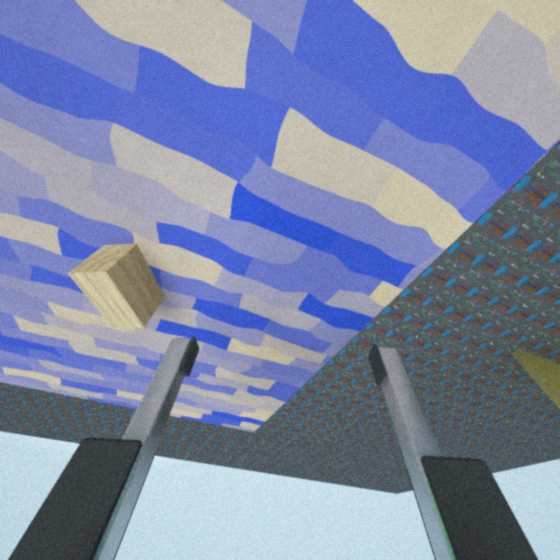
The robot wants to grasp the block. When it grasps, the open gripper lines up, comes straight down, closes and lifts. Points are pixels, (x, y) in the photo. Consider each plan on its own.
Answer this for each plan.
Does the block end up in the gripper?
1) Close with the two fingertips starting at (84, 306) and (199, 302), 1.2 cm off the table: Yes
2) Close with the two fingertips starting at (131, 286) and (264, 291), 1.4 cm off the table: No
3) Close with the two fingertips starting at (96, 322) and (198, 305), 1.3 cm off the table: No
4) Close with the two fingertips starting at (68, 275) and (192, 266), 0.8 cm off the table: Yes
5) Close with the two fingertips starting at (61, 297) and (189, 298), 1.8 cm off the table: Yes
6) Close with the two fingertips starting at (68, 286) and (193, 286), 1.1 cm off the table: Yes
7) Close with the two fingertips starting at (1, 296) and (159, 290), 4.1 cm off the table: No
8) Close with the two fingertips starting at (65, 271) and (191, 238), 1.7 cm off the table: No
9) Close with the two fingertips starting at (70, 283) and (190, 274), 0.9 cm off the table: Yes
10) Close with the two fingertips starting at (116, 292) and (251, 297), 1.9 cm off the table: No
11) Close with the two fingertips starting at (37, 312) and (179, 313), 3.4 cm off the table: No
